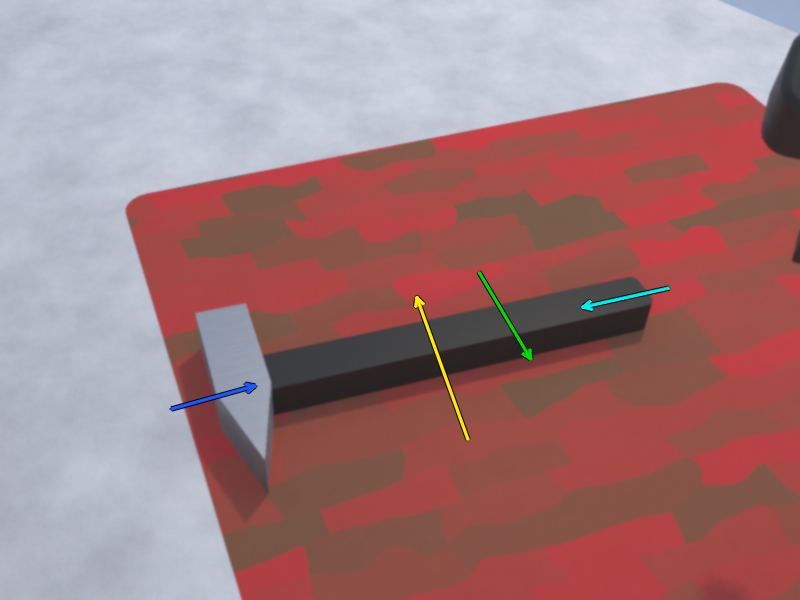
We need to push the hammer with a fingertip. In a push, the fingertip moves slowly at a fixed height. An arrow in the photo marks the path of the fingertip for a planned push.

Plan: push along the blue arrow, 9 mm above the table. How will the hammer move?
It slides along with almost no turn.
